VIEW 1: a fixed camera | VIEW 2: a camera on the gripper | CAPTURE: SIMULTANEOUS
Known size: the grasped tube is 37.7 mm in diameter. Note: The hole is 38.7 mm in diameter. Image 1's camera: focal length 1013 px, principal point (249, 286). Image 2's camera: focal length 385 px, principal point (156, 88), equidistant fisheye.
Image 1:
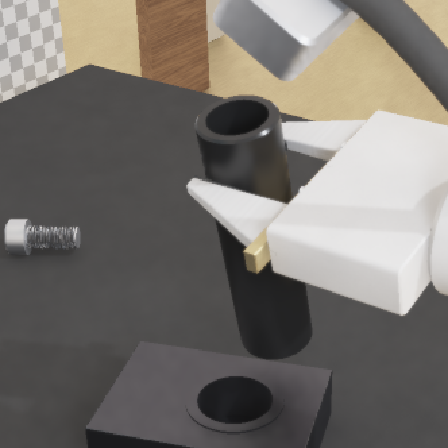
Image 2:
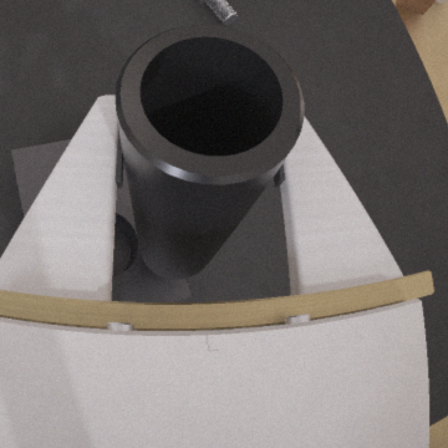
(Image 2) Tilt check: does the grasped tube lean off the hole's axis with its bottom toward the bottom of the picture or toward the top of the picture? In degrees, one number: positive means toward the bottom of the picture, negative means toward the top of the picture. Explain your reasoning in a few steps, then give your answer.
Bottom at (176, 243)
50 mm back along its center line: (183, 216)
If it were straight, that would be at (210, 217)
The difference has a component of 1.3 px toward the top of the picture
At about 2.45 px/mm, that's 1.3 / 2.45 = 0.5 mm
Its back end leans asin(0.5 / 50) = 1° that way, so its bottom points toward the bottom of the picture
=> 1

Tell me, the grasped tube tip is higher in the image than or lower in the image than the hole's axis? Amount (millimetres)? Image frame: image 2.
2.4 mm lower
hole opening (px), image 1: (234, 399)
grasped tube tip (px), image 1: (276, 333)
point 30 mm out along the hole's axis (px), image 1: (233, 351)
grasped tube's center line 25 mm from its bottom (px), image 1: (270, 298)
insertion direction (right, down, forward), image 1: [0.02, 0.84, 0.53]
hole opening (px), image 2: (102, 243)
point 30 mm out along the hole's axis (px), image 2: (108, 231)
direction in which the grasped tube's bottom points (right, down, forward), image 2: [0.00, 0.58, 0.81]
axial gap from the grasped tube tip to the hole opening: 21.4 mm
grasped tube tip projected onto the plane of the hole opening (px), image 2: (166, 251)
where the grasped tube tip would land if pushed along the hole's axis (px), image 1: (276, 366)

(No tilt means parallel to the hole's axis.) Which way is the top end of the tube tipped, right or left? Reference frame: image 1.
It's tipped left.

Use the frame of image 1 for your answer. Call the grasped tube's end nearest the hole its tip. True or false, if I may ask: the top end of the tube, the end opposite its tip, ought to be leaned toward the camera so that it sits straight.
False

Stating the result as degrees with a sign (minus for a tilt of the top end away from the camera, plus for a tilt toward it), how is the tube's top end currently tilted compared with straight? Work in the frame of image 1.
+10°

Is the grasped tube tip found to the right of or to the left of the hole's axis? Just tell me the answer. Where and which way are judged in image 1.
right
